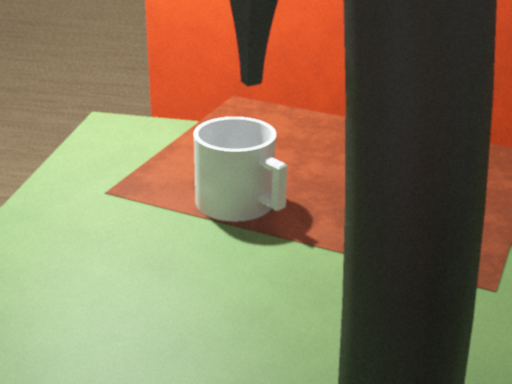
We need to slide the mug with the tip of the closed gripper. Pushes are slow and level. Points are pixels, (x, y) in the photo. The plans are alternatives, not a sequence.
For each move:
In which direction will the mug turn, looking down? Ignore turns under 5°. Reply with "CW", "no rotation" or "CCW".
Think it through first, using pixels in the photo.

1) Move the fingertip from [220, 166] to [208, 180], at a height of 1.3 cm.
Center of mass: [238, 175]
Looking along the push, its line passes 4.1 cm right of the center of mass.
Pushing on the right turns it counterclockwise.
Answer: CCW

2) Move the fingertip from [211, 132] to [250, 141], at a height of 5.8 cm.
Center of mass: [238, 175]
Looking along the push, its line passes 3.9 cm left of the center of mass.
Pushing on the left turns it clockwise.
Answer: CW

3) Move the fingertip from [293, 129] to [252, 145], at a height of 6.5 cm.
Center of mass: [238, 175]
Looking along the push, its line passes 0.2 cm left of the center of mass.
That leaves almost no lever to turn it.
Answer: no rotation

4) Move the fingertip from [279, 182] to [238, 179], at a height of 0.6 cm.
Center of mass: [238, 175]
Looking along the push, its line passes 4.5 cm right of the center of mass.
Pushing on the right turns it counterclockwise.
Answer: CCW

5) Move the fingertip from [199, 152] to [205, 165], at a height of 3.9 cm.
Center of mass: [238, 175]
Looking along the push, its line passes 3.2 cm right of the center of mass.
Pushing on the right turns it counterclockwise.
Answer: CCW

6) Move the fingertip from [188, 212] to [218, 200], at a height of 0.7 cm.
Center of mass: [238, 175]
Looking along the push, its line passes 0.9 cm left of the center of mass.
Pushing on the left turns it clockwise.
Answer: CW
